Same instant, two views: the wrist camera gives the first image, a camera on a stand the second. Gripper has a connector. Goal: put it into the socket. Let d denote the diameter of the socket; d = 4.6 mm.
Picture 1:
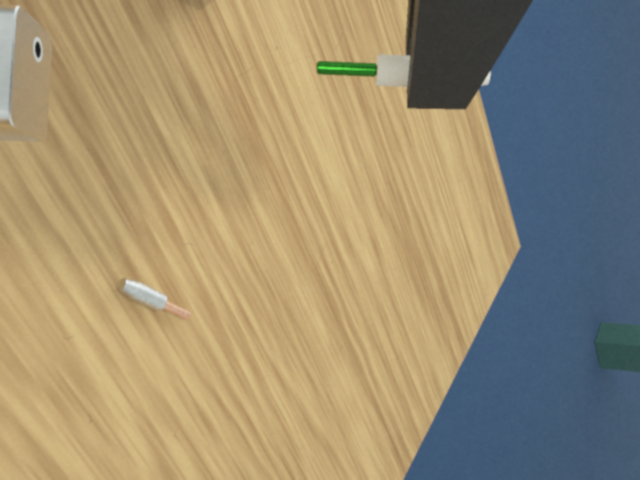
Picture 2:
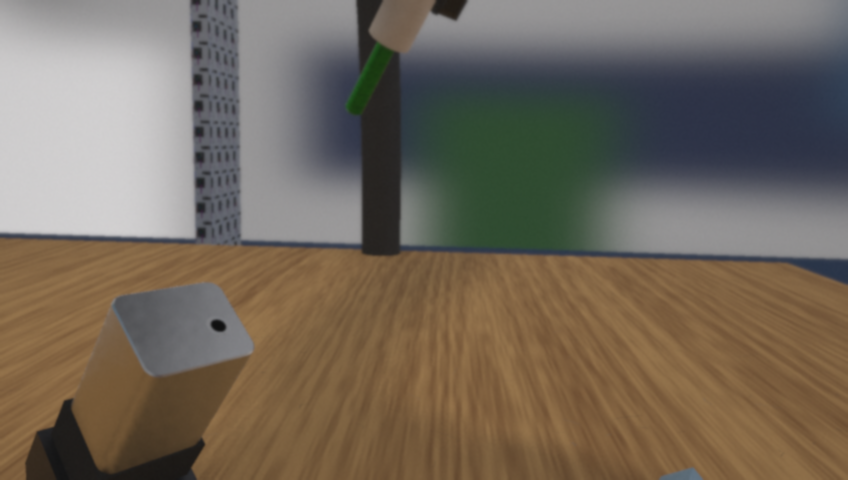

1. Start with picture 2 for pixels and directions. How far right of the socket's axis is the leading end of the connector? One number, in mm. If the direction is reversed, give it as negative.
+3.4

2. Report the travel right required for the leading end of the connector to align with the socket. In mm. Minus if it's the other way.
-3.4

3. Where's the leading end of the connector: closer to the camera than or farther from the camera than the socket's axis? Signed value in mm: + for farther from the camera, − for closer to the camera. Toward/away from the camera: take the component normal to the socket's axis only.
-3.0

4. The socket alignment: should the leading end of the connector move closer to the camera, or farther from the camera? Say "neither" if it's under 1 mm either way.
farther

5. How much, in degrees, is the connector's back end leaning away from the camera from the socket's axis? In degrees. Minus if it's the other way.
+1

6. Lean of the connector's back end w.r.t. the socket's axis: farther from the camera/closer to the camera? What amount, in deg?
farther, 1°

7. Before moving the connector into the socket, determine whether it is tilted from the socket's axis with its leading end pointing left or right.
right

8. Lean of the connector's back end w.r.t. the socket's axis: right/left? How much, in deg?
left, 2°
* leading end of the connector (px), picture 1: [316, 67]
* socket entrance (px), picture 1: [37, 49]
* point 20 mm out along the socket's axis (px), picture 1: [108, 53]
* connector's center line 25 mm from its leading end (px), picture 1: [400, 71]
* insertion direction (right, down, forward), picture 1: [-1.00, -0.04, -0.05]
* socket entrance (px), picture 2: [218, 325]
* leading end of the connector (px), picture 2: [352, 111]
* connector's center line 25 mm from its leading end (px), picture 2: [404, 9]
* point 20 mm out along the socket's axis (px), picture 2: [243, 278]
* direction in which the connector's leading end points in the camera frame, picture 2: [-0.47, 0.72, 0.52]
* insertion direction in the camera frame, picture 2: [-0.49, 0.69, 0.53]
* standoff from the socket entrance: 80.0 mm
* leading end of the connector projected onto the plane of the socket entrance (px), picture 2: [225, 338]
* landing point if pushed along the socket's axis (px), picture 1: [43, 54]

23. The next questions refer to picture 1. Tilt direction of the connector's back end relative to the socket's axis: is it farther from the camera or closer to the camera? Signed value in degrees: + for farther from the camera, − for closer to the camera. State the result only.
-2
